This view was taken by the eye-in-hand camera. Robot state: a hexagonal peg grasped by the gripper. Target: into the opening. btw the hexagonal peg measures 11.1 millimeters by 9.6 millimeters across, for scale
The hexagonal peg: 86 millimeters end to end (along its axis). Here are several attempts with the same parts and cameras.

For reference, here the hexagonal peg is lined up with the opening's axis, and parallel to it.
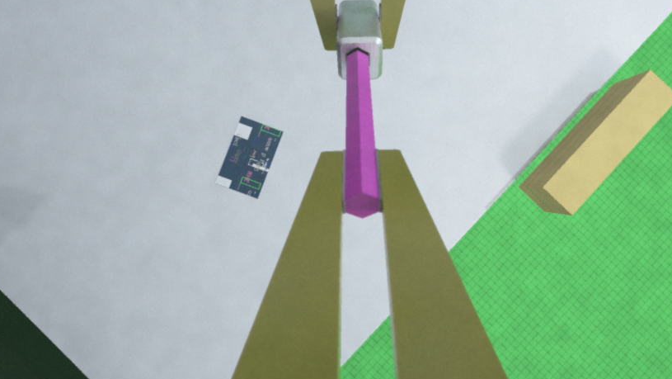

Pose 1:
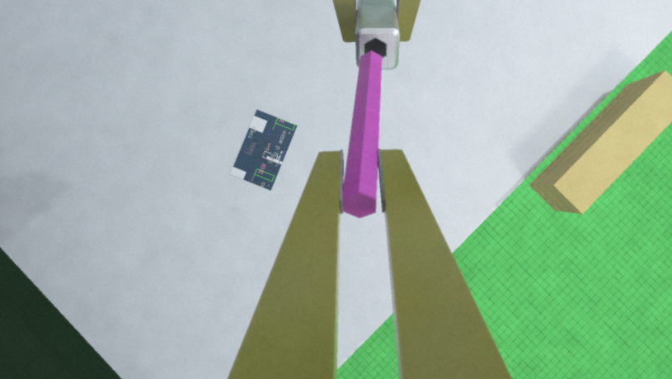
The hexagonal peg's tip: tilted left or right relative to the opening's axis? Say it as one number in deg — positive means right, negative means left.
3

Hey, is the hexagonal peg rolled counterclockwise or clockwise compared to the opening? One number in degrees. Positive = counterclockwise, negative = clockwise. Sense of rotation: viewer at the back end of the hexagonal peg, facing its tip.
0

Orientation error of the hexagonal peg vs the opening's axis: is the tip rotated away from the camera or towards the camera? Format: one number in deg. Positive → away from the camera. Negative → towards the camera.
0

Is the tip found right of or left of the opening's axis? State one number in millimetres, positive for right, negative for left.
-1.9

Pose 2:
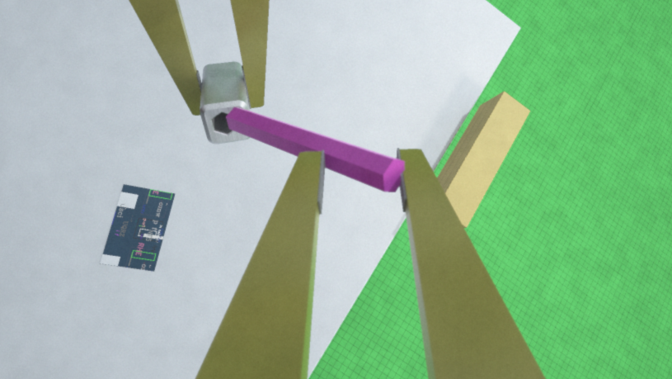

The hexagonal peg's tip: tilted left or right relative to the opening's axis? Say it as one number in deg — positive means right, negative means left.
-29

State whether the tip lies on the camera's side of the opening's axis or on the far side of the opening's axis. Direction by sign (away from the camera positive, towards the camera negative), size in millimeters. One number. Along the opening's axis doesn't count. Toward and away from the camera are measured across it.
-7.5

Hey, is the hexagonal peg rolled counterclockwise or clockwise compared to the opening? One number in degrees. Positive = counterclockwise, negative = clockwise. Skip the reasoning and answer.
0

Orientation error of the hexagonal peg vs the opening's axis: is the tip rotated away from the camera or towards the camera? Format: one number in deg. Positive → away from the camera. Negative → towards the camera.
16

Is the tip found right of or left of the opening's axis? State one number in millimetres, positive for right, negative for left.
5.5

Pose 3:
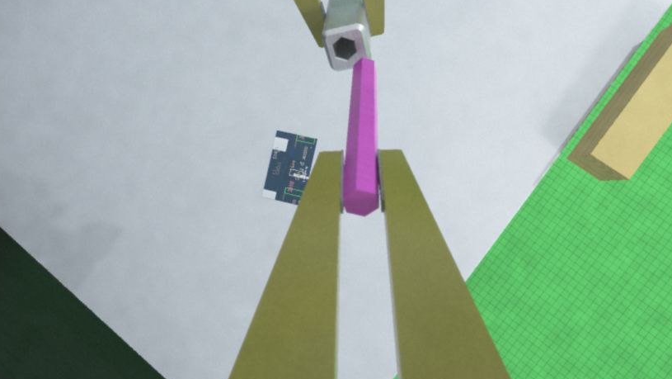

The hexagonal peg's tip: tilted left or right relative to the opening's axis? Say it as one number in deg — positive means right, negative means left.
2

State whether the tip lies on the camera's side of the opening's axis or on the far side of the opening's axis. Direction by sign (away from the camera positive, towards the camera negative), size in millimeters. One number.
4.1

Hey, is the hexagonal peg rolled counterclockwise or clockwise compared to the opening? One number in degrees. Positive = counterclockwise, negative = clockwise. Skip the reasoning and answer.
0

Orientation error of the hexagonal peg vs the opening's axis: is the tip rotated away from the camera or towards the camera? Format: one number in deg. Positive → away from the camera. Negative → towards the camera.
2

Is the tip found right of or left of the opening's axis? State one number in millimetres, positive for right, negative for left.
9.6

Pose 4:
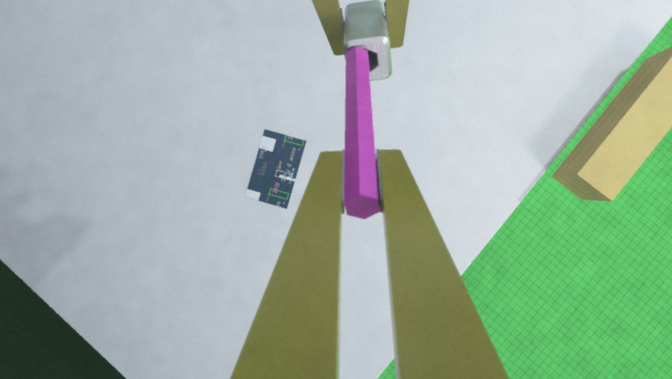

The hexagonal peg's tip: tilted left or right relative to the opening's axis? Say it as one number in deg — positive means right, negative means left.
0

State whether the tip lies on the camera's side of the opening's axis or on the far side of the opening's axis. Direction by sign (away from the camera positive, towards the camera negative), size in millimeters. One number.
-2.2

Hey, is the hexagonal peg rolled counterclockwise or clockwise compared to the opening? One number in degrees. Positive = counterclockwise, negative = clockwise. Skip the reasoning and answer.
0

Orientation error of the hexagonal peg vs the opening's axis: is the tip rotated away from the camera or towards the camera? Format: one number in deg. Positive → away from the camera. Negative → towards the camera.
-3

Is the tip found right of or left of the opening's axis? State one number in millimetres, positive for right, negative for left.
-3.7

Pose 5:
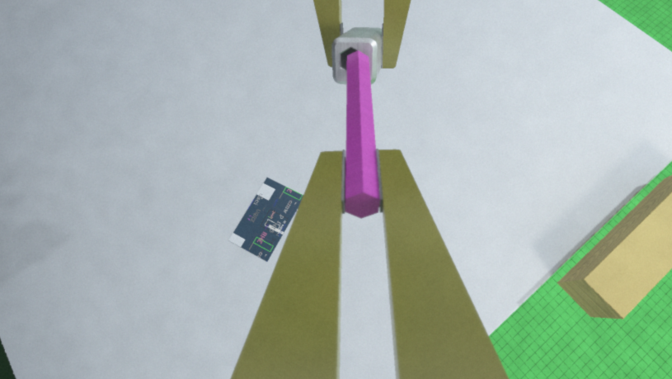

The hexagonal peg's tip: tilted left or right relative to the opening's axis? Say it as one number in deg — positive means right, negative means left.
-8

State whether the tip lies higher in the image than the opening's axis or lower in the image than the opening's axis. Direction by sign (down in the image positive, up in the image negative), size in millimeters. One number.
0.1

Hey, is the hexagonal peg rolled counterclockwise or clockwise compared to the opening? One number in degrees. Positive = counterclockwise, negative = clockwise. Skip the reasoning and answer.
-4

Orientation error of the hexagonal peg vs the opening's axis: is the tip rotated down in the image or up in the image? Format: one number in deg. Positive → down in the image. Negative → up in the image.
-17

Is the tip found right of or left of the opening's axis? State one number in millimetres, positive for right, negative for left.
3.1

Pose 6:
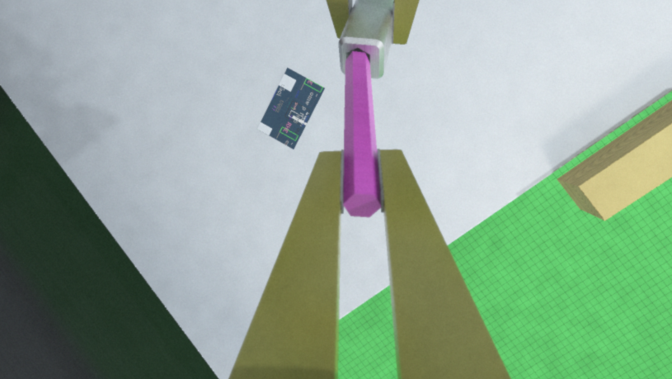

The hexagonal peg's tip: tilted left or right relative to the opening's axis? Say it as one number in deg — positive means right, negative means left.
-9

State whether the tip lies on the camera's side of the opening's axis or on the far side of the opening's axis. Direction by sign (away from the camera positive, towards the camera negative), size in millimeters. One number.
0.1

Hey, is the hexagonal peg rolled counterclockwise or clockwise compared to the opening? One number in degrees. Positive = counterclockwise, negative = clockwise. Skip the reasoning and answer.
22

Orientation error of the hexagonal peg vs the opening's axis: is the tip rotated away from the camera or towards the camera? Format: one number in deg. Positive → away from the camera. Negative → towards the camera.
12

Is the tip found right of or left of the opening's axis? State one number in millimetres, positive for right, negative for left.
0.0

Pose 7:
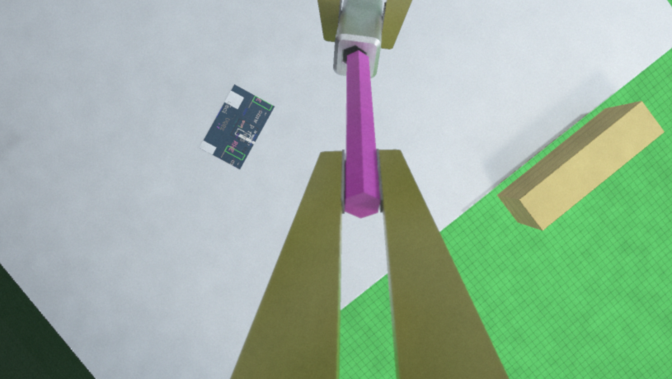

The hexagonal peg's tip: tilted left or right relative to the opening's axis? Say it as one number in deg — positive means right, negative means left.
-4

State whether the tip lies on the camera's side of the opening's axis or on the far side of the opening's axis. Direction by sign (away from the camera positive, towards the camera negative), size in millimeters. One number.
0.5

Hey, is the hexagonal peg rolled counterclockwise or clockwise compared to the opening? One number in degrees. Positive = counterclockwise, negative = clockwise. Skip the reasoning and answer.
2

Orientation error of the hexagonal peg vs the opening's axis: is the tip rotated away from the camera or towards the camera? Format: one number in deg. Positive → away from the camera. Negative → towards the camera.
3

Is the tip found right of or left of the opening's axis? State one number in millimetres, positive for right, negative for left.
1.9
